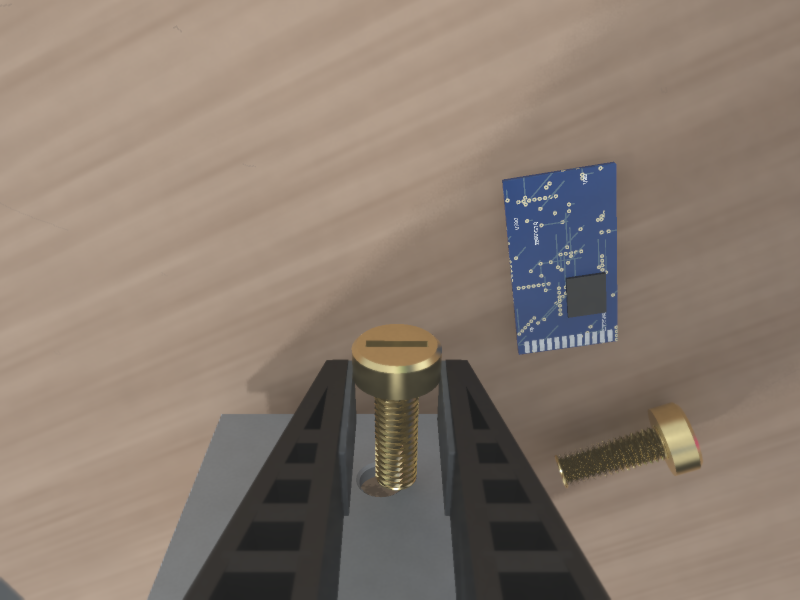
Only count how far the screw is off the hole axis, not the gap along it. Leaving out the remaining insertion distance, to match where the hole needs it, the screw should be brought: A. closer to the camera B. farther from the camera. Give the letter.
B
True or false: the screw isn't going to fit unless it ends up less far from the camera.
False
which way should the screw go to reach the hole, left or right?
left
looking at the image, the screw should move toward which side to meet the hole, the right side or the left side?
the left side
